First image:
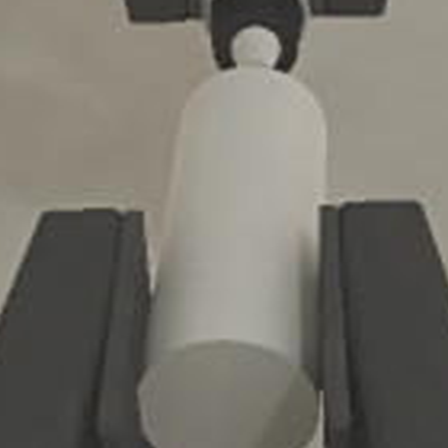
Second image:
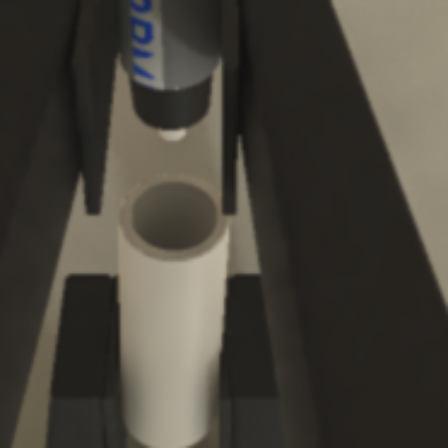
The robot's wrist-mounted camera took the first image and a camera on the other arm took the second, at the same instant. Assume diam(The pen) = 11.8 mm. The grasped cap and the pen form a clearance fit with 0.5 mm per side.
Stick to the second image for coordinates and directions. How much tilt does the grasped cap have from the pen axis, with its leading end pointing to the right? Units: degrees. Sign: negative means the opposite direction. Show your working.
Leading end at (174, 215)
30 mm back along its center line: (170, 344)
If it were straight, that would be at (178, 344)
The difference has a component of 7.6 px to the left
At about 6.3 px/mm, that's 7.6 / 6.3 = 1.2 mm
Its tail end leans asin(1.2 / 30) = 2° that way, so its leading end points to the right
Final answer: +2
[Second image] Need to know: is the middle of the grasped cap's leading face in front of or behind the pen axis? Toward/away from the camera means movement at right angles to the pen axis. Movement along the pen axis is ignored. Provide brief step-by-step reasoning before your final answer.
The second image: leading end at (174, 215), pen at (172, 131)
The first image: leading end at (253, 128), pen at (255, 71)
Let g be the gap along the axis, d the offset away from the second image's camera, and s the offset to the right in the second image
s ≈ -0.1 mm
In the second image it looks 11.8 mm out along the axis: 0.7 g - 0.71 d = 11.8
In the first image it looks 6.3 mm out along the axis: 0.5 g + 0.86 d = 6.3
Solving: g = 15.3 mm, d = -1.6 mm
Final answer: in front
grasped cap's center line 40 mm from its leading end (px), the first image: (231, 366)
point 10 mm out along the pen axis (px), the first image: (254, 115)
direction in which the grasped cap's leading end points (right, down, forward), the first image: [0.03, -0.58, 0.81]
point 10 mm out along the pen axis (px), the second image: (174, 181)
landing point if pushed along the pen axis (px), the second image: (172, 139)
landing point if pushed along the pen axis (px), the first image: (254, 60)
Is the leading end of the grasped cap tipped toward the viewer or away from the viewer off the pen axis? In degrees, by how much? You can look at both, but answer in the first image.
0°
